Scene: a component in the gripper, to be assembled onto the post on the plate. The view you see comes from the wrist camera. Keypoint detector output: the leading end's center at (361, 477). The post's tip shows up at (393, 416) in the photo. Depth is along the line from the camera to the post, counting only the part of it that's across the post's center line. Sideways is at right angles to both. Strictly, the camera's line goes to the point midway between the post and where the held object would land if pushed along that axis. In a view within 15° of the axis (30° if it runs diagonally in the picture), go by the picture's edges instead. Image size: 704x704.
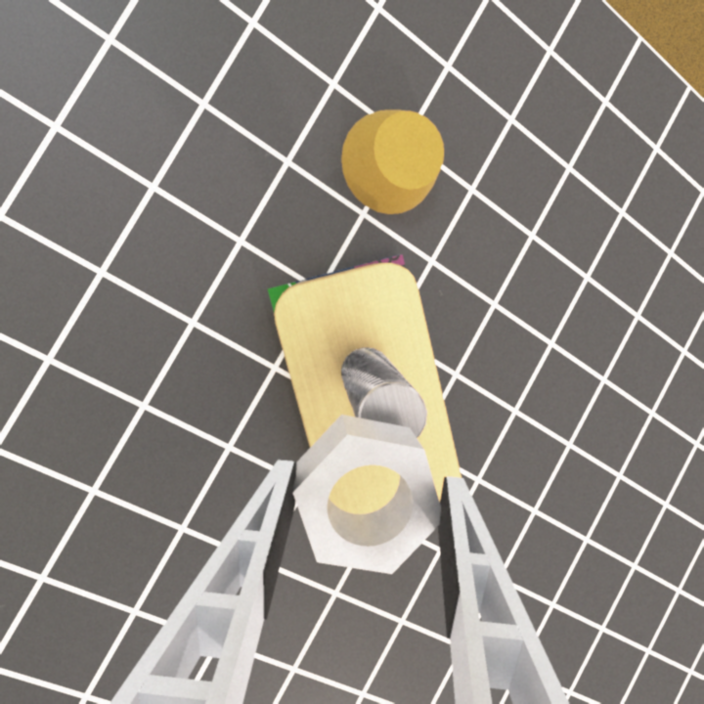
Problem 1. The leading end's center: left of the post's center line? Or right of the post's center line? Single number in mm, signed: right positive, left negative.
-14.2
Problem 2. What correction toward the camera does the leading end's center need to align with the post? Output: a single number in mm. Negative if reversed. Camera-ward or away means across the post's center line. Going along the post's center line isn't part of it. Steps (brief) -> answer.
Leading end at (361, 477), post at (393, 416)
Gap along the axis ≈ 7.7 mm
Pushed straight on, it lands at (358, 467)
Its miss has a component of 33.0 px away from the camera
Scale that way ≈ 3.43 px/mm
Offset = 33.0 / 3.43 = 9.6 mm
Answer: +9.6
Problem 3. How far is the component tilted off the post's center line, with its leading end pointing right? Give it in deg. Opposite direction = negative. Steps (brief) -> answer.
Leading end at (361, 477)
10 mm back along its center line: (366, 493)
If it were straight, that would be at (366, 493)
The difference has a component of 0.1 px right
At about 4.05 px/mm, that's 0.1 / 4.05 = 0.0 mm
Its tail end leans asin(0.0 / 10) = 0° that way
Answer: 0
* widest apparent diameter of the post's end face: 65 px
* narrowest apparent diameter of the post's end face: 62 px
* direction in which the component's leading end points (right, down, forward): [-0.11, -0.17, 0.98]
